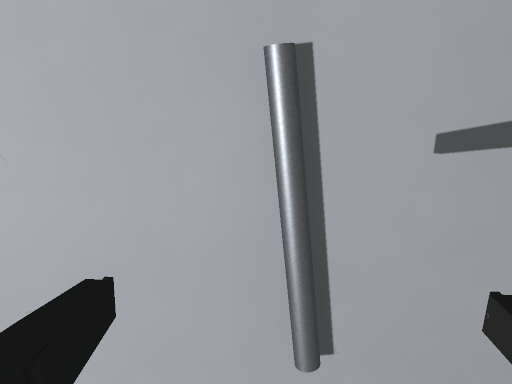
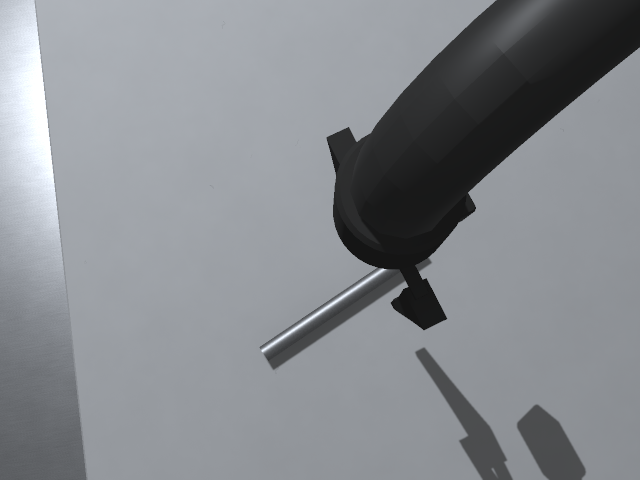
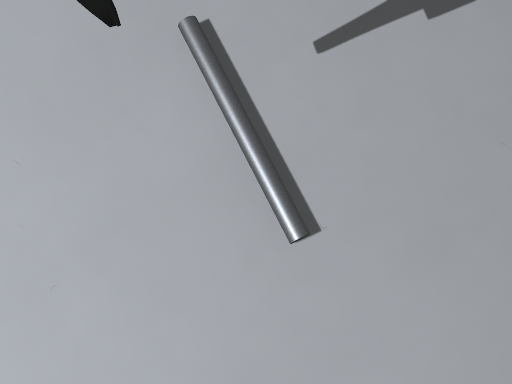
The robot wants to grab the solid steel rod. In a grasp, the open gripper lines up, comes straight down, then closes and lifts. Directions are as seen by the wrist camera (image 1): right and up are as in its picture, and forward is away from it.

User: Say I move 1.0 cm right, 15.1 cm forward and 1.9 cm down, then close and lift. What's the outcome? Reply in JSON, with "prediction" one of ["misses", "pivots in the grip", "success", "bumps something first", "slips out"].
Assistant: {"prediction": "success"}

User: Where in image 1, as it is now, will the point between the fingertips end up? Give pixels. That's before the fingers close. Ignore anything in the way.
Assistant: [288, 264]

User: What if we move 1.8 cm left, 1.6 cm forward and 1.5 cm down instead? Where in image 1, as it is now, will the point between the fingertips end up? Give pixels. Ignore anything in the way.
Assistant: [224, 342]

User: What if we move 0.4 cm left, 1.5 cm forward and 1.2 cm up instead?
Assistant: [278, 242]
